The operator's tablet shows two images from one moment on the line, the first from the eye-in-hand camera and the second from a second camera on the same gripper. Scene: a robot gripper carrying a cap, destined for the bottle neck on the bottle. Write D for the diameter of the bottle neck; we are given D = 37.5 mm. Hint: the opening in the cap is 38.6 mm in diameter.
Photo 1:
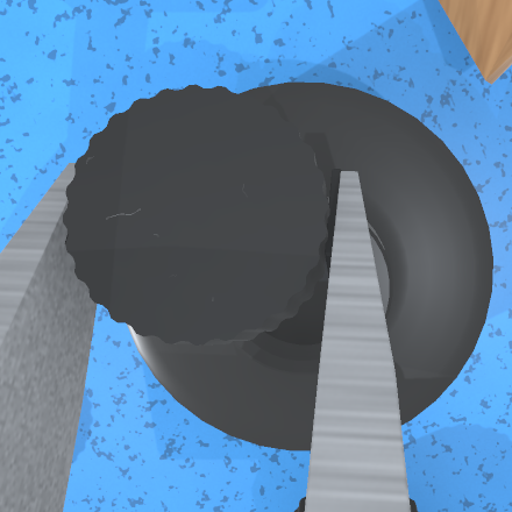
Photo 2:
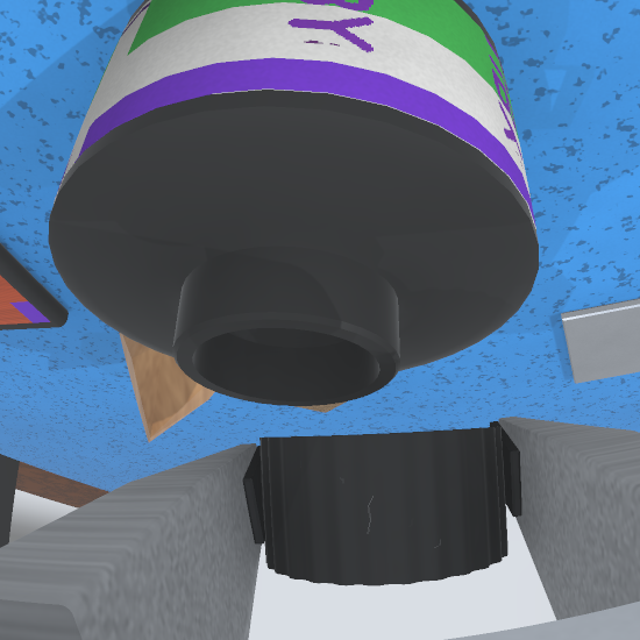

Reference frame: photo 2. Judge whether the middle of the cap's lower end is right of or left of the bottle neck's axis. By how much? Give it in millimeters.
Right, 16 mm
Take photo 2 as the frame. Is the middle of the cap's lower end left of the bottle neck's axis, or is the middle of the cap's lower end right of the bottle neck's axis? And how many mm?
Right, 16 mm
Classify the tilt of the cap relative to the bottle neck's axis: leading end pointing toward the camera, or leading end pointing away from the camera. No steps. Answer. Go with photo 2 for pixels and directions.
Toward
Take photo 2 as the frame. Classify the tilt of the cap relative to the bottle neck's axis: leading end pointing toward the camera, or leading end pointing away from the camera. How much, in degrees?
Toward, 17 degrees
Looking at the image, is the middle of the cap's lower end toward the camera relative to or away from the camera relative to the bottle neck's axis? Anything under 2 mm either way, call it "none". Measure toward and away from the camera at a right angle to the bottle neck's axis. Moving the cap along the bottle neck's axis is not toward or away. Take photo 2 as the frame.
Away
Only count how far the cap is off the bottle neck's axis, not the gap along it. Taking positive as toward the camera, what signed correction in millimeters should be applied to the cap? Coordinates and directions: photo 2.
+11 mm
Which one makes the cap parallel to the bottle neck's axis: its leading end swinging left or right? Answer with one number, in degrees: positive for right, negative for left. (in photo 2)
+3
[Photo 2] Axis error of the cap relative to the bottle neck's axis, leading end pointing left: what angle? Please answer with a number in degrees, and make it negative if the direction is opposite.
+3
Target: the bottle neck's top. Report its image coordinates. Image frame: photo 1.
(302, 289)
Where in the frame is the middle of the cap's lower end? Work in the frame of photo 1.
(222, 233)
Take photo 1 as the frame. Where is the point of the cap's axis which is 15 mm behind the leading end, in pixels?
(205, 219)
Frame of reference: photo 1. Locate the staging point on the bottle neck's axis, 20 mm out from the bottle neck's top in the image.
(295, 313)
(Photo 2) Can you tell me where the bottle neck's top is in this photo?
(285, 369)
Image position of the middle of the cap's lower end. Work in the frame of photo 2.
(380, 433)
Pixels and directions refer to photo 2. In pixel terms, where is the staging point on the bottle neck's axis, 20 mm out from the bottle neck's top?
(281, 490)
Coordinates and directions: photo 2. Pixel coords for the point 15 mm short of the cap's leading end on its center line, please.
(385, 517)
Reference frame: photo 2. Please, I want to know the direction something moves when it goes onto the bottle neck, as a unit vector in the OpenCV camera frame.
[-0.04, -0.86, 0.51]
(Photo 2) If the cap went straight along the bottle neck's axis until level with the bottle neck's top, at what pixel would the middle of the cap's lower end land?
(379, 394)
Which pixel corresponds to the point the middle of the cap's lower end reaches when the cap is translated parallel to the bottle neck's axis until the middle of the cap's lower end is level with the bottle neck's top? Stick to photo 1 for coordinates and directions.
(229, 228)
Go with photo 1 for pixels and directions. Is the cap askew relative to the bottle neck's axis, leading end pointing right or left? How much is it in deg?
Right, 1 degree
